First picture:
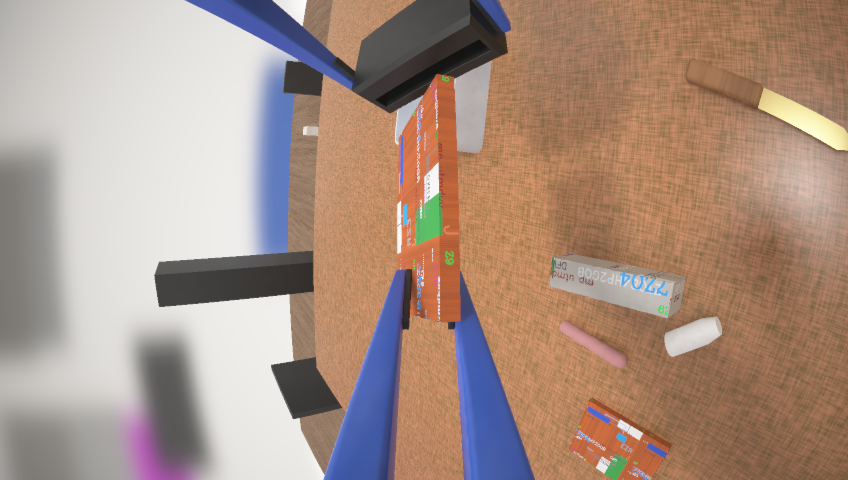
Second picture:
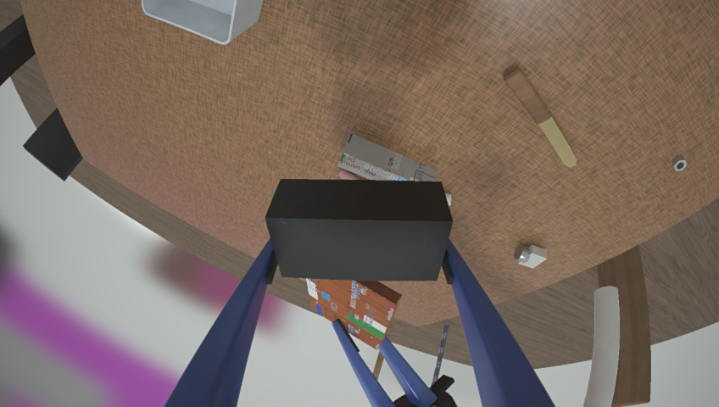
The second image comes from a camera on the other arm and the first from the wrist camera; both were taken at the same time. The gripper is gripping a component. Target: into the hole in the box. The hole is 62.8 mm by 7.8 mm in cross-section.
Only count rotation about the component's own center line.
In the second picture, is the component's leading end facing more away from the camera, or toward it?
Toward
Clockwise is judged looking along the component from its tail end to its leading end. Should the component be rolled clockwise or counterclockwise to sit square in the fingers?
Counterclockwise
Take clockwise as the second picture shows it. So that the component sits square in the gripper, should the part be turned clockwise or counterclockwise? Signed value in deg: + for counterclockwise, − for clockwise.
-17
